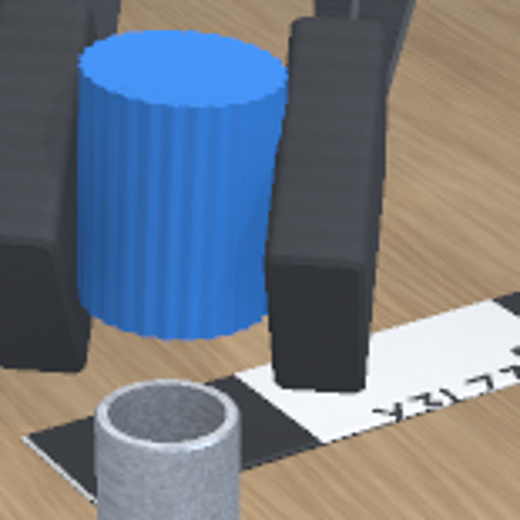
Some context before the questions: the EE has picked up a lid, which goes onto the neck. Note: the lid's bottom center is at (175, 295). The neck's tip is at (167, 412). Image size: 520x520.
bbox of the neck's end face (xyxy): [94, 378, 240, 449]
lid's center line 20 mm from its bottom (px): (182, 91)
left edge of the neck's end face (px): (94, 412)
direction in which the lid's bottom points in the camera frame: [-0.09, 0.79, 0.61]
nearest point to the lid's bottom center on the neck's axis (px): (165, 322)
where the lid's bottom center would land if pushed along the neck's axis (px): (176, 384)
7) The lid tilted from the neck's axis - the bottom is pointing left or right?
left
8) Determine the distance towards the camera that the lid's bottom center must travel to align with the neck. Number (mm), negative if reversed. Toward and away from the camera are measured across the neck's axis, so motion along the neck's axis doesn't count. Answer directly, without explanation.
+6
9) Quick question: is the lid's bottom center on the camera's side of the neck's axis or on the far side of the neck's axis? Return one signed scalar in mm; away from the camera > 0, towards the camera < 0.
+6
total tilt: 3 deg
